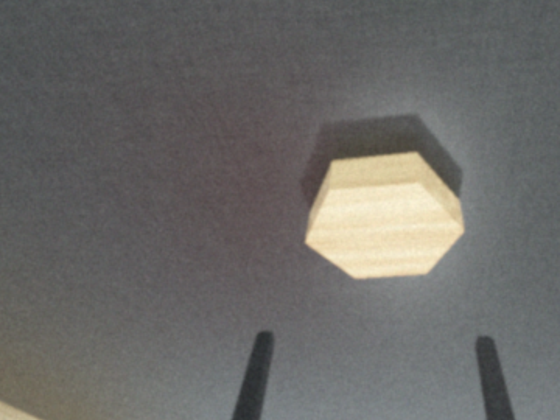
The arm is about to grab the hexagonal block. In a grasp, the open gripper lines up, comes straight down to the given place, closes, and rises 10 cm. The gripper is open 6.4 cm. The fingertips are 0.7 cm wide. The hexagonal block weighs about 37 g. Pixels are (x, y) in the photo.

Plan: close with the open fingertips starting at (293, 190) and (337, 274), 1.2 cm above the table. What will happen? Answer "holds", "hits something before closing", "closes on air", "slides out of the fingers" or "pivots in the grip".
slides out of the fingers
